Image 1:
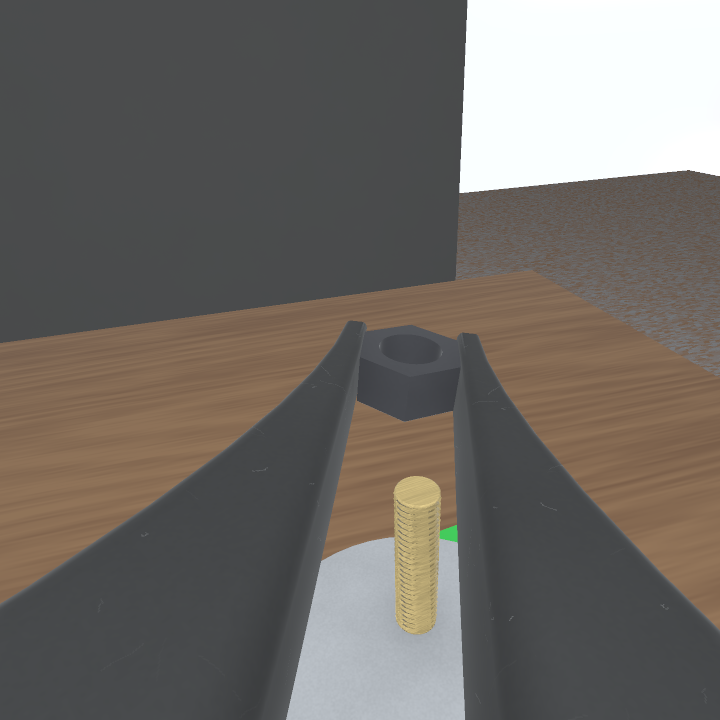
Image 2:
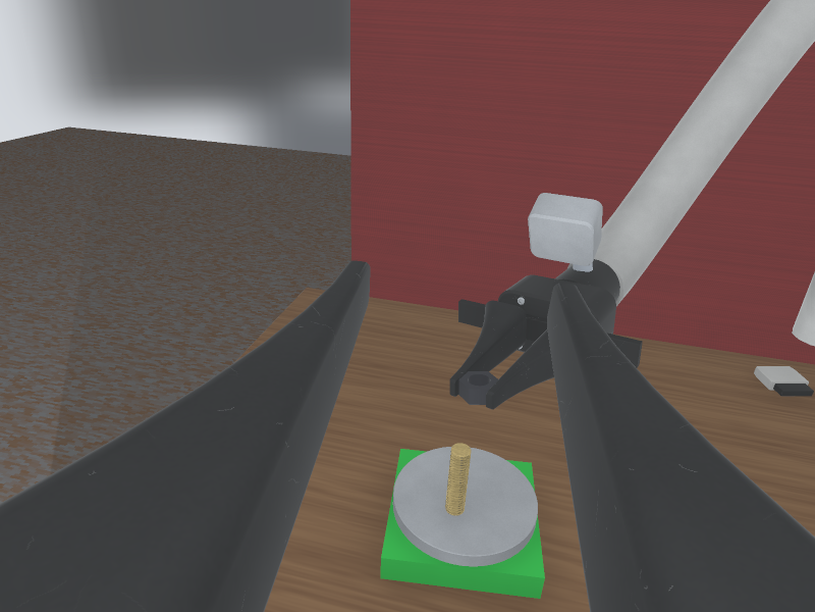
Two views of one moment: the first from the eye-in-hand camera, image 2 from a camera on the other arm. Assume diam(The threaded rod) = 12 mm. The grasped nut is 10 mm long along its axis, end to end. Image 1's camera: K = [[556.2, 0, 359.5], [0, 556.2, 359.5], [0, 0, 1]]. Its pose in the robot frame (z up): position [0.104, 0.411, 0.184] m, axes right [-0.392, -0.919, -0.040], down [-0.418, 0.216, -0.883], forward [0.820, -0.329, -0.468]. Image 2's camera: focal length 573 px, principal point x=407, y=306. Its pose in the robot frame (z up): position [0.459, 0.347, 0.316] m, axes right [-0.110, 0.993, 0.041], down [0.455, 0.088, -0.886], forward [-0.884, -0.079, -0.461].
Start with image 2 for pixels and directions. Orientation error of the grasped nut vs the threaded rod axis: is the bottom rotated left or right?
right

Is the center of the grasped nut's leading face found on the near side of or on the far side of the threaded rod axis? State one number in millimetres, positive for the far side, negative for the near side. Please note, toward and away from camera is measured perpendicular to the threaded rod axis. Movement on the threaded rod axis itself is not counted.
7.1

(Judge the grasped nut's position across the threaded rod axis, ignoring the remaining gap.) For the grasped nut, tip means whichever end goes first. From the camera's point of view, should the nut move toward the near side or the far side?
Toward the near side.

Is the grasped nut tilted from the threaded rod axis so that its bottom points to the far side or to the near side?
near side

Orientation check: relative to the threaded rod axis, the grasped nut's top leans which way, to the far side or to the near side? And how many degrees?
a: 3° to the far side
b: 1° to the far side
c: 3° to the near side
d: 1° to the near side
a
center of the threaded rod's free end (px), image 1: x=417, y=490
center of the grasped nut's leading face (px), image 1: x=405, y=391
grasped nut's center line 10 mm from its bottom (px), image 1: x=410, y=349
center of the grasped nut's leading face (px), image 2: x=478, y=395
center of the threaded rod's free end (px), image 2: x=461, y=449
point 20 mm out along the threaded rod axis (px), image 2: x=464, y=422
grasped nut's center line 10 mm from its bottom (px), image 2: x=479, y=380
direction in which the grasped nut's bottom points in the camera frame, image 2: [0.04, 0.92, 0.40]
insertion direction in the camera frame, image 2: [-0.04, 0.89, 0.46]
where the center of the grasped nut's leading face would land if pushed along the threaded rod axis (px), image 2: x=473, y=442
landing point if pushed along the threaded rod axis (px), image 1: x=405, y=516

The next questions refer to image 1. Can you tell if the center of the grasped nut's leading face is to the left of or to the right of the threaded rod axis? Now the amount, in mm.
2.8 mm left
